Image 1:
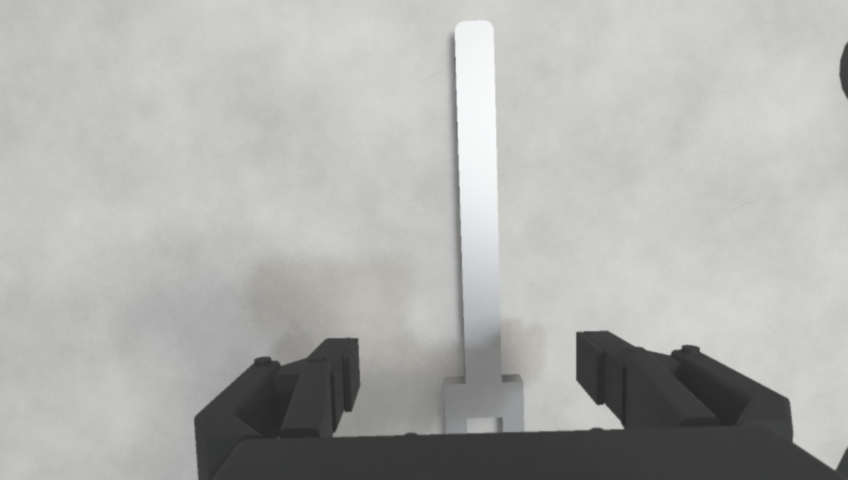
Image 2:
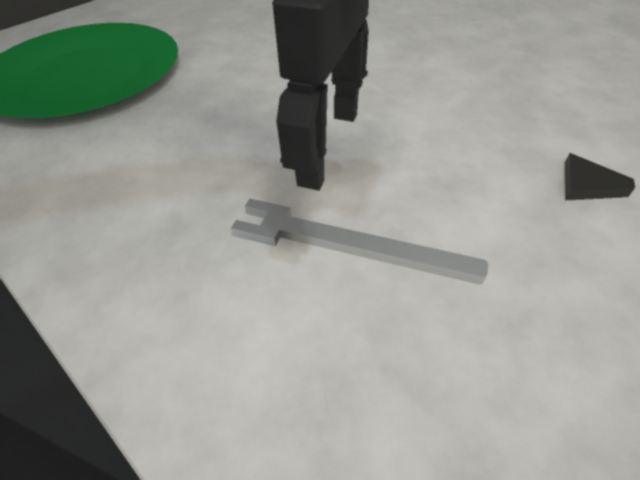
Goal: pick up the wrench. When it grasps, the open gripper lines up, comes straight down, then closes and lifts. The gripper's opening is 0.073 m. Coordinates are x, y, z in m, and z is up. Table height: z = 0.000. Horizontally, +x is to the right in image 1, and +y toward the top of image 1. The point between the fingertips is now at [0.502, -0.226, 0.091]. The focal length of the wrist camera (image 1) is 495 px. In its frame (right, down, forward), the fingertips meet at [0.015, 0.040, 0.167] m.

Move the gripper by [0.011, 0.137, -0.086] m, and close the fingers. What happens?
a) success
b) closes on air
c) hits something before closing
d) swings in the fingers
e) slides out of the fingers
d

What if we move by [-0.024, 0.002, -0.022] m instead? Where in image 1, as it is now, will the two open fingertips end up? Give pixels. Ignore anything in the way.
[303, 337] and [494, 332]

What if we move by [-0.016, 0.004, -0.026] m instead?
[326, 329] and [513, 324]

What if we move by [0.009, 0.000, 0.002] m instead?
[386, 363] and [603, 357]

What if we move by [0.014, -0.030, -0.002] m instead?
[401, 442] and [611, 436]
